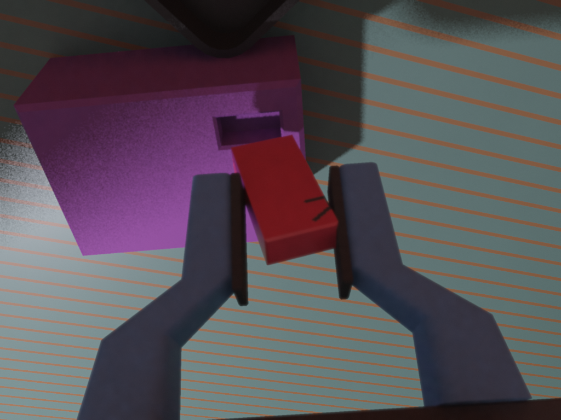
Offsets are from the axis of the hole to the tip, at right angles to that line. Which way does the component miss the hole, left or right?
right

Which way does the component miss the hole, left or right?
right

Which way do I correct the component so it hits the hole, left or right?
left

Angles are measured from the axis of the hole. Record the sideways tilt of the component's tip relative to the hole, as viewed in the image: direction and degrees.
Left, 14°

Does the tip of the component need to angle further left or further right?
Further right

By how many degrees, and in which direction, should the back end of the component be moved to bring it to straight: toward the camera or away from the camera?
3°, toward the camera

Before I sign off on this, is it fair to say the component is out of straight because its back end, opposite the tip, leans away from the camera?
Yes

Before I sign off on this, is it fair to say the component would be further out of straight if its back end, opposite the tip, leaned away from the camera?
Yes

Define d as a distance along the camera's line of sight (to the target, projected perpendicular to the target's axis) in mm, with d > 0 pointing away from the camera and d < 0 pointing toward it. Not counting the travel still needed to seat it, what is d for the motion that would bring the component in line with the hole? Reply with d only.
-1.6

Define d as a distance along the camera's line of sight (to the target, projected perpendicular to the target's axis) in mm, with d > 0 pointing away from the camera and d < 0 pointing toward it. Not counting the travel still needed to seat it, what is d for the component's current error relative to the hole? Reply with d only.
1.6

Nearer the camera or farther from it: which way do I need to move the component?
Nearer the camera.
